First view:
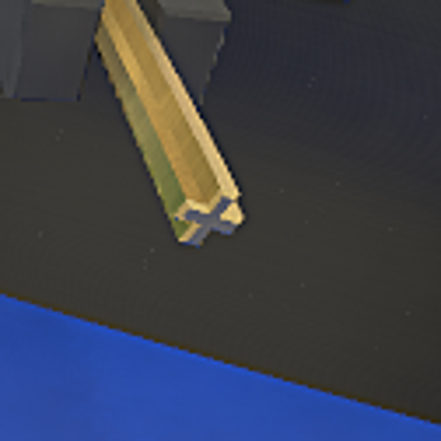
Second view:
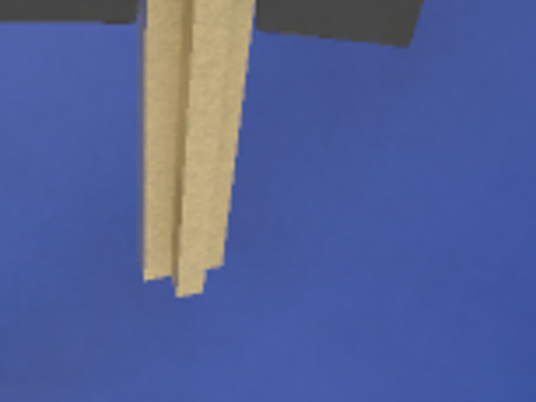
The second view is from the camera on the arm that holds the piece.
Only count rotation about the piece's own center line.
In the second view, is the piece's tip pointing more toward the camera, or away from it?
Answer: Away

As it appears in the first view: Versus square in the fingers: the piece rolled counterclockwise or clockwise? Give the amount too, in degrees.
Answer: 17.0° clockwise

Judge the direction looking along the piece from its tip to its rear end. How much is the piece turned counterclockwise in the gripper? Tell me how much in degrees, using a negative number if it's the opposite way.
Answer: -17.0

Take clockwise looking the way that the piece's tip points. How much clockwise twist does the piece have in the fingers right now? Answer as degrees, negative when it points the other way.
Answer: -17.0
